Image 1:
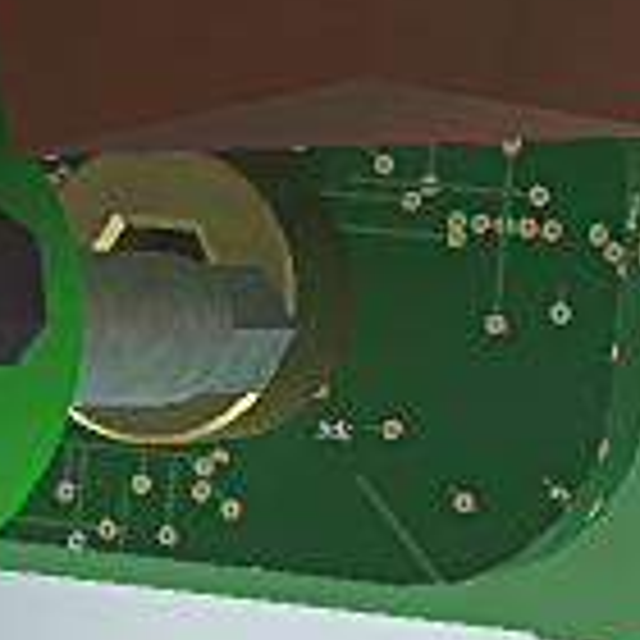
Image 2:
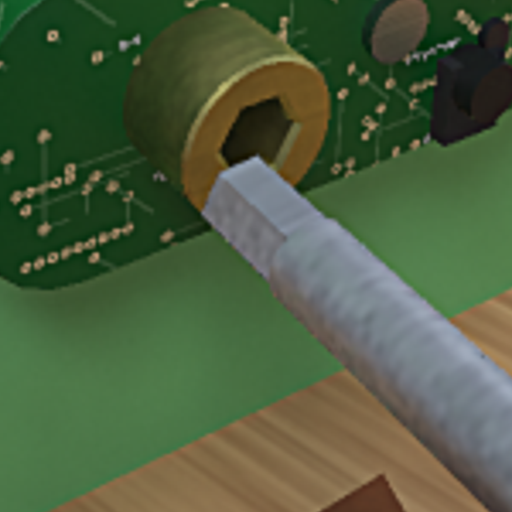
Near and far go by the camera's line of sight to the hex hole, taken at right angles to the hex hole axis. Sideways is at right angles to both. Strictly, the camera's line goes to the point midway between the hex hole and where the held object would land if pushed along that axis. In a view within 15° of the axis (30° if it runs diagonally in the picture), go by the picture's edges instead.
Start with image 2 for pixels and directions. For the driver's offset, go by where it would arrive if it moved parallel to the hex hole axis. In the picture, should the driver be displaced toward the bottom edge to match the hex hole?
No
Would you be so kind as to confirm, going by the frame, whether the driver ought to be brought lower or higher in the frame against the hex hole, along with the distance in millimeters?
Higher, 5 mm
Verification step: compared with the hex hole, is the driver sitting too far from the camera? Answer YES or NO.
NO
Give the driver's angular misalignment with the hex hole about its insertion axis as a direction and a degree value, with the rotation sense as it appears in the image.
anticlockwise 5.2 deg
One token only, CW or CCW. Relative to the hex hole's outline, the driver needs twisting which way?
CW
